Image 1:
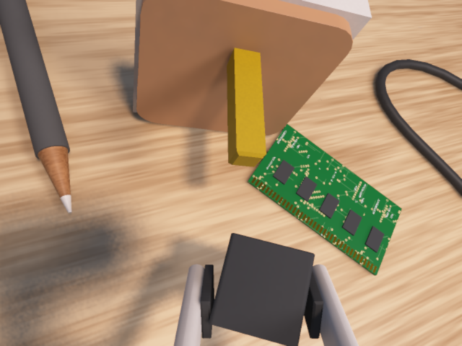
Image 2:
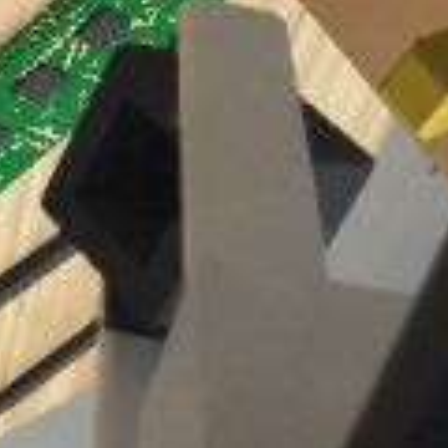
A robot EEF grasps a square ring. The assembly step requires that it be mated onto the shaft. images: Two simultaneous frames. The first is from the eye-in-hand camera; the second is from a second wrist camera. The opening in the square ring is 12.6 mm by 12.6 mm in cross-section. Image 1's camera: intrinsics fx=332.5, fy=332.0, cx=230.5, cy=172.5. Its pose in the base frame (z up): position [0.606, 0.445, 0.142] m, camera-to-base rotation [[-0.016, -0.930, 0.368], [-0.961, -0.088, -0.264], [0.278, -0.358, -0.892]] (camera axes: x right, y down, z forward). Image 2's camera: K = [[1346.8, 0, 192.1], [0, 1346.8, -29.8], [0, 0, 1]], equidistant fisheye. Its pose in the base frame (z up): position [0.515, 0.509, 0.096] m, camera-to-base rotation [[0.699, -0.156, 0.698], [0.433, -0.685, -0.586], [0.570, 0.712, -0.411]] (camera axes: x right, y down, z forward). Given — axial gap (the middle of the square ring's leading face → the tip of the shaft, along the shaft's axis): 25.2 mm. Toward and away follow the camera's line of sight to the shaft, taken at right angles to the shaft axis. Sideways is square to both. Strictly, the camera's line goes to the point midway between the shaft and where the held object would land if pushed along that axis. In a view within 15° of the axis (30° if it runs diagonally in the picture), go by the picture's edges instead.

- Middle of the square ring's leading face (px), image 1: (269, 245)
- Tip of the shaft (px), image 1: (246, 161)
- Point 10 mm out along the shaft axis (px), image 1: (247, 193)
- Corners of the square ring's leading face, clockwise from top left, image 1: (231, 232), (316, 253), (300, 255), (232, 238)
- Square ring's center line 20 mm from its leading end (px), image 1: (252, 322)
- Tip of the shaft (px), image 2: (414, 92)
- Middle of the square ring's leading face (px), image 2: (271, 185)
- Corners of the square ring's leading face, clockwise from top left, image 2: (255, 55), (380, 161), (287, 317), (175, 205)
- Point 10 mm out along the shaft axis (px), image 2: (365, 111)
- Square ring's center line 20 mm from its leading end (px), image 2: (144, 182)
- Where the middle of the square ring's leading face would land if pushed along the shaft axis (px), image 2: (404, 130)
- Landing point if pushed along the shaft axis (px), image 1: (264, 160)
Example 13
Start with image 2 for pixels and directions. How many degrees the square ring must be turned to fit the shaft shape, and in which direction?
17° clockwise
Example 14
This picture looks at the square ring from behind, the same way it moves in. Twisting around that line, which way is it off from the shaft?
Counterclockwise.
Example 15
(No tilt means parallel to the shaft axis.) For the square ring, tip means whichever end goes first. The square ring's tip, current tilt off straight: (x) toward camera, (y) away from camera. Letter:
y
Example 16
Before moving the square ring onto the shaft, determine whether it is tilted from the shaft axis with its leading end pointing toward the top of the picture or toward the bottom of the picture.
Down
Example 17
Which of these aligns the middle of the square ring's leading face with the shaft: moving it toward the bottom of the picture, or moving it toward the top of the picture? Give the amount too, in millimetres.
Up, 4 mm
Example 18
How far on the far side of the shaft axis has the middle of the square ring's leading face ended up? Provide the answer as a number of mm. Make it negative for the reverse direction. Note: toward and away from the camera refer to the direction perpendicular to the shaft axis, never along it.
+4
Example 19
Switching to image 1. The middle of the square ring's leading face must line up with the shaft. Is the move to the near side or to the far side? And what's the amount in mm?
0 mm
